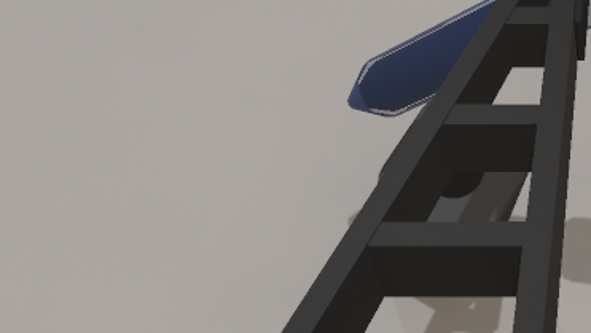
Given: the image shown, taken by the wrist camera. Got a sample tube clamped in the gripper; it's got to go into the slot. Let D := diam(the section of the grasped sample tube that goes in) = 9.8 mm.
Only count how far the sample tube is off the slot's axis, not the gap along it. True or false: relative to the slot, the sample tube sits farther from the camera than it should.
True
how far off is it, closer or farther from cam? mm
farther, 5.1 mm
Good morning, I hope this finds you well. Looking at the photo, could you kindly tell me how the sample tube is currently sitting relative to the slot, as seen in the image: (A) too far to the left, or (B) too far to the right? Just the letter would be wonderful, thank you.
A
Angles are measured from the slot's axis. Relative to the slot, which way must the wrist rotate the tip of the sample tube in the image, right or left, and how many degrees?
Right, 33 degrees
